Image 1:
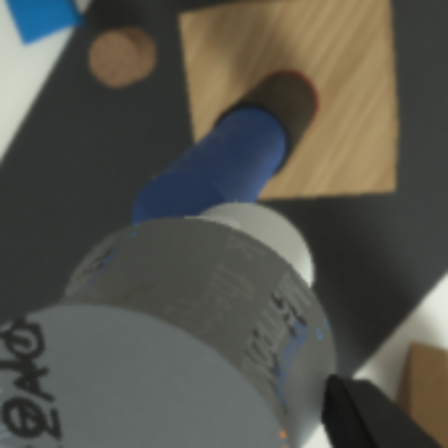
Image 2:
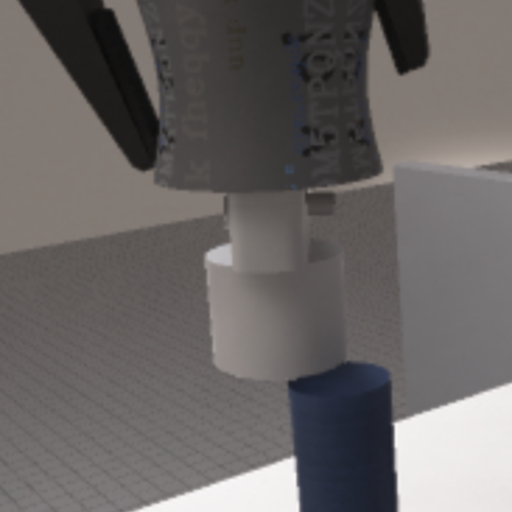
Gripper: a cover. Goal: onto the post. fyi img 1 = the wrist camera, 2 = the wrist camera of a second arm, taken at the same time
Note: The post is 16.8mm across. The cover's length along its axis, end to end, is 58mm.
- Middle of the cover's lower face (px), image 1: (243, 267)
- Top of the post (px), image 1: (181, 221)
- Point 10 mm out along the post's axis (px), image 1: (164, 240)
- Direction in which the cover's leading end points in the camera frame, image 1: [0.32, -0.29, 0.90]
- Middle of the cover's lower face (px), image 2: (281, 358)
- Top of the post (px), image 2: (338, 378)
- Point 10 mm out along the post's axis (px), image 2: (334, 319)
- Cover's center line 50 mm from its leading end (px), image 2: (261, 49)
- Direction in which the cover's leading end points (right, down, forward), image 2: [0.03, 0.95, 0.31]
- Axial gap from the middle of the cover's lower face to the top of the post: 1 mm
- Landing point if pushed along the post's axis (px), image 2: (281, 366)
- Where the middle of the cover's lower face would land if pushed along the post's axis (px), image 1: (244, 264)

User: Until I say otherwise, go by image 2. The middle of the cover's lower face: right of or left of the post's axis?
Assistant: Left

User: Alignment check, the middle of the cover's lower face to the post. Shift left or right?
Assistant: Right

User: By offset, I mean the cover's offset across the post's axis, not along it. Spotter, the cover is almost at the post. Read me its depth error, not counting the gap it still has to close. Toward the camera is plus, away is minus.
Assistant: -8 mm

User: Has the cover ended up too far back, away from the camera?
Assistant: Yes

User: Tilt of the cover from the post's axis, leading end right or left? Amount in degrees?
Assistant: Left, 2 degrees

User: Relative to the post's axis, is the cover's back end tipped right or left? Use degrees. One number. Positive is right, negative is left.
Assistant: +2

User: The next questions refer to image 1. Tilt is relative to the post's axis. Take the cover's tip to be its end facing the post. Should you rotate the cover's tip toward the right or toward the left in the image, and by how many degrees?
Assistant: Toward the left, 2°

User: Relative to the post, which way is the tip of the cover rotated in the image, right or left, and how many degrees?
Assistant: Right, 2 degrees
